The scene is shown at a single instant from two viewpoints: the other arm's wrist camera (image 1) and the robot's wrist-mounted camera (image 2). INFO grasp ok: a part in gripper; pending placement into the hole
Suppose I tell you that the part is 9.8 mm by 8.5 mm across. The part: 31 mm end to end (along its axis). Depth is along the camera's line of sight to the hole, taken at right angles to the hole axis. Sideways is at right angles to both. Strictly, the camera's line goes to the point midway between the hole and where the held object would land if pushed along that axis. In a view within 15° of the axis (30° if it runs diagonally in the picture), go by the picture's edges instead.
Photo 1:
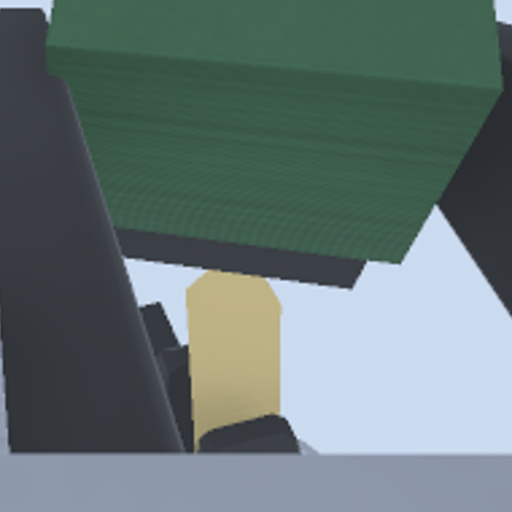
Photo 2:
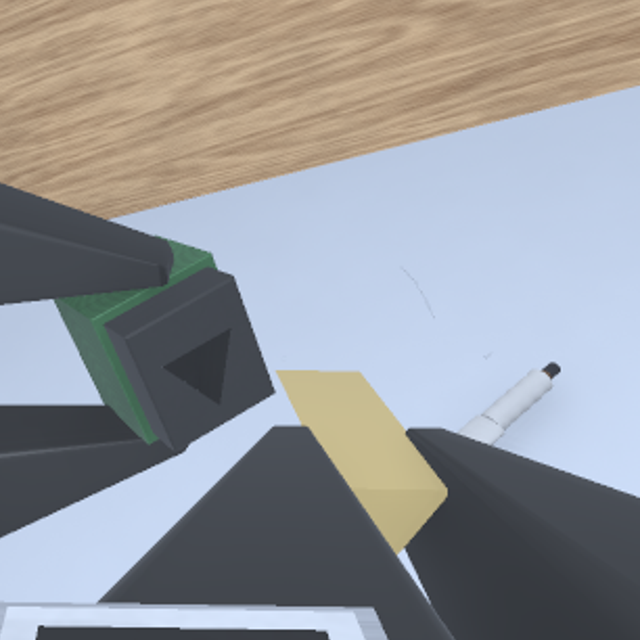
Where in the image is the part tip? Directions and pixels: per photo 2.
(314, 393)
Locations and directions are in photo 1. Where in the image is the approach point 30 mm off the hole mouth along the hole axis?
(197, 296)
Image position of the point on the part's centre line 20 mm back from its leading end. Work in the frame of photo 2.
(355, 464)
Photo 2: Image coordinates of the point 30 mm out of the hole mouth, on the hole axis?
(313, 433)
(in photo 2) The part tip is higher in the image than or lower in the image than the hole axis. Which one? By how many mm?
higher, 4.1 mm
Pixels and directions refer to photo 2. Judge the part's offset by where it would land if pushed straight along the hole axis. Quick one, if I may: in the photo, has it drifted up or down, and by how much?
Up, 4.1 mm
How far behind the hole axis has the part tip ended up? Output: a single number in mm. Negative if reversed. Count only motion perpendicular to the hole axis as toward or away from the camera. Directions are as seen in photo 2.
-1.8
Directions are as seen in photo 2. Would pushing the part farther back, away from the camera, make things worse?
No
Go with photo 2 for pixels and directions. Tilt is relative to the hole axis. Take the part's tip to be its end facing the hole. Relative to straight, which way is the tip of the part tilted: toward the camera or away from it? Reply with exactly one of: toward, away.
away
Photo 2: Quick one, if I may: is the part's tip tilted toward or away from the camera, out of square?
Away
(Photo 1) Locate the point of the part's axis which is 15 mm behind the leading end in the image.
(237, 366)
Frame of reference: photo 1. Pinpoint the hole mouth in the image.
(221, 168)
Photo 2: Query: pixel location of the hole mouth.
(204, 367)
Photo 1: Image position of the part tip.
(236, 276)
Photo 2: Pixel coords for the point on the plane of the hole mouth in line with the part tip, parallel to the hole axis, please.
(209, 338)
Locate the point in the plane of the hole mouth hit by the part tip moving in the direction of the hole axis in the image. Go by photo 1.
(269, 149)
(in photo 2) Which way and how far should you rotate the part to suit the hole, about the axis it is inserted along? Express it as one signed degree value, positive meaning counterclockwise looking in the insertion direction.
+24.5°
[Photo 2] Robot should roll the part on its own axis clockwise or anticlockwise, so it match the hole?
anticlockwise
